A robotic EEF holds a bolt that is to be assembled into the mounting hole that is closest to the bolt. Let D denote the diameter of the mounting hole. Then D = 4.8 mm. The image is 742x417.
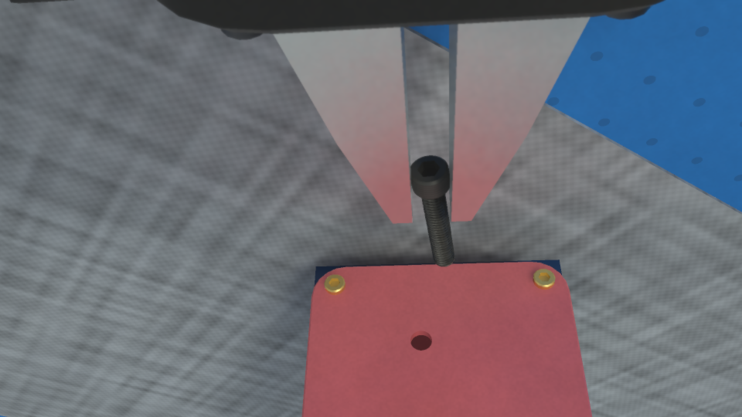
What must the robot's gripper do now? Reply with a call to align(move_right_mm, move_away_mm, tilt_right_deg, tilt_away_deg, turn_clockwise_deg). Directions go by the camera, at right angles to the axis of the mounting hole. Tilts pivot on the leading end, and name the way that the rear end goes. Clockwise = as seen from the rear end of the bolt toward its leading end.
align(-5.0, -0.3, 6, 0, 0)

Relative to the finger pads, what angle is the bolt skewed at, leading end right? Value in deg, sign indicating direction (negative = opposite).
6
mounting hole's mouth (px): (421, 340)
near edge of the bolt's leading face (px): (444, 267)
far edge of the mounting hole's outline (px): (421, 330)
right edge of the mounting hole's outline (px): (432, 340)
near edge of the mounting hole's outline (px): (421, 350)
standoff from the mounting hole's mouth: 0.0321 m
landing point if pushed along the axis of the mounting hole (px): (443, 339)
